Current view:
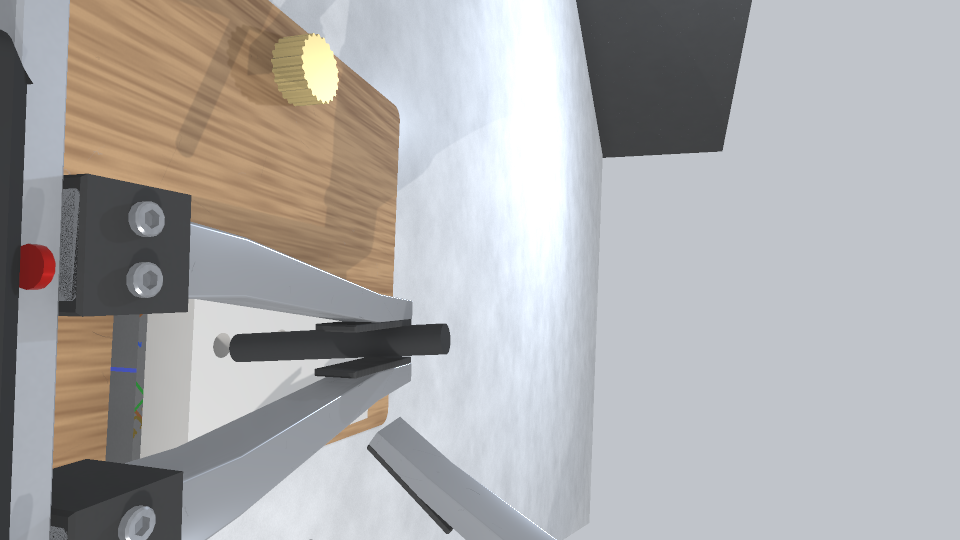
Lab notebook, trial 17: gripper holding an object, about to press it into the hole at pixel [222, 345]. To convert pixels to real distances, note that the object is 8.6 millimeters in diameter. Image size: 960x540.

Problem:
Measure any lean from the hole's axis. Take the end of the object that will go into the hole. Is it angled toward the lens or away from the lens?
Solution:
Toward the lens

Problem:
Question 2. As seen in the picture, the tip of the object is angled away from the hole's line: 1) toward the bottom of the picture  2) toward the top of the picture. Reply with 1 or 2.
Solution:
1

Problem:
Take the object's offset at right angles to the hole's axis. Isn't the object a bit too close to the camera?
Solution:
Yes
